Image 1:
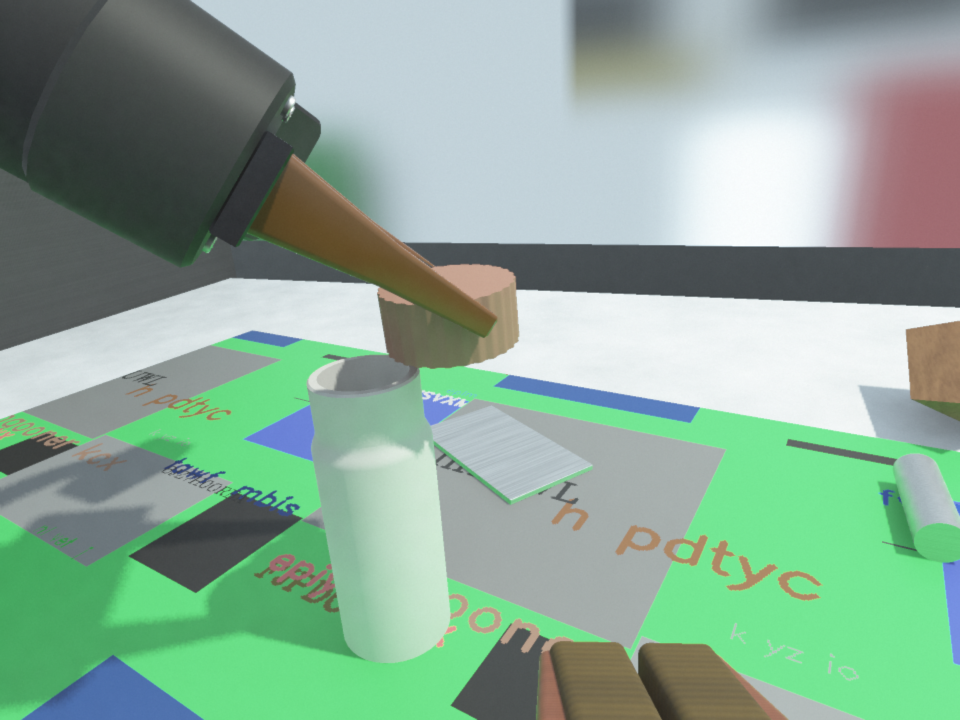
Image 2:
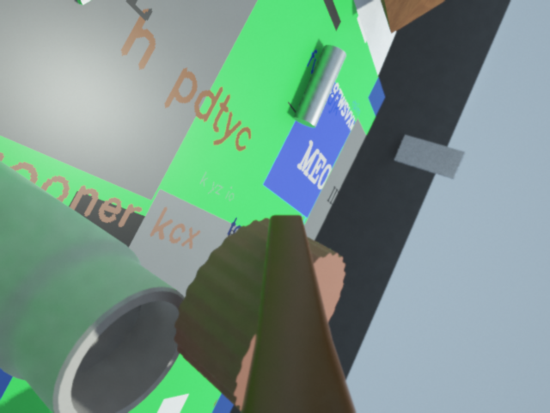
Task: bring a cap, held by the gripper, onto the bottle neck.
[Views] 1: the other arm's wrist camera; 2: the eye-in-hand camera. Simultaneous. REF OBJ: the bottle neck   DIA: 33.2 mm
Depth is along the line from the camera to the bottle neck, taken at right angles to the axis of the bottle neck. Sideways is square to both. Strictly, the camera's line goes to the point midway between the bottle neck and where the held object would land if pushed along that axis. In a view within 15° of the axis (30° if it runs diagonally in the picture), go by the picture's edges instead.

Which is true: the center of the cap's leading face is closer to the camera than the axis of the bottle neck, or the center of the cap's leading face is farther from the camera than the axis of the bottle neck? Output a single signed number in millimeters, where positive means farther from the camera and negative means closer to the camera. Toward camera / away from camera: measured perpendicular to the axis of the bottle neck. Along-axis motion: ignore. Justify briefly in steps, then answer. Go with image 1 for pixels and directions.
Image 1: leading end at [453, 341], bottle neck at [363, 372]
Image 2: leading end at [238, 290], bottle neck at [133, 358]
Let g be the gap along the axis, d the offset away from image 1's camera, and s the offset to the right in image 1
s ≈ 27.6 mm
In image 1 it looks 5.9 mm out along the axis: 0.94 g + 0.35 d - 0.03 s = 5.9
In image 2 it looks 8.3 mm out along the axis: 0.83 g - 0.52 d + 0.21 s = 8.3
Solving: g = 5.6 mm, d = 4.1 mm
=> 4.1
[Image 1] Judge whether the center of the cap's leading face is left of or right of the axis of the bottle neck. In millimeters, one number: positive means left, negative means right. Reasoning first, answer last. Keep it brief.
Leading end at [453, 341], bottle neck at [363, 372]
Gap along the axis ≈ 5.6 mm
Pushed straight on, it lands at [454, 358]
Its miss has a component of 92.0 px right
Scale that way ≈ 3.34 px/mm
Offset = 92.0 / 3.34 = 27.5 mm
=> -27.5
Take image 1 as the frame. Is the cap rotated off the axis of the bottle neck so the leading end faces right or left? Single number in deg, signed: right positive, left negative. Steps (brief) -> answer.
Leading end at [453, 341]
10 mm back along its center line: [449, 310]
If it were straight, that would be at [450, 309]
The difference has a component of 1.3 px left
At about 3.35 px/mm, that's 1.3 / 3.35 = 0.4 mm
Its tail end leans asin(0.4 / 10) = 2° that way, so its leading end points right
=> 2
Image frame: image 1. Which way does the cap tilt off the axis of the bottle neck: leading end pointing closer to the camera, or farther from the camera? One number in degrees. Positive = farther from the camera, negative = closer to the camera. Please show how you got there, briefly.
Leading end at [453, 341]
10 mm back along its center line: [449, 310]
If it were straight, that would be at [450, 309]
The difference has a component of 0.4 px closer to the camera
At about 0.94 px/mm, that's 0.4 / 0.94 = 0.4 mm
Its tail end leans asin(0.4 / 10) = 2° that way, so its leading end points farther from the camera
=> 2
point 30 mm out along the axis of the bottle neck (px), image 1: [349, 273]
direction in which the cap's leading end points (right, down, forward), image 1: [0.09, 0.91, 0.39]
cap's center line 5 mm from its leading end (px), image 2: [253, 300]
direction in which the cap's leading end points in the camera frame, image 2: [-0.77, -0.41, 0.50]
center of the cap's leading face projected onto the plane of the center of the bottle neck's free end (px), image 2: [222, 280]
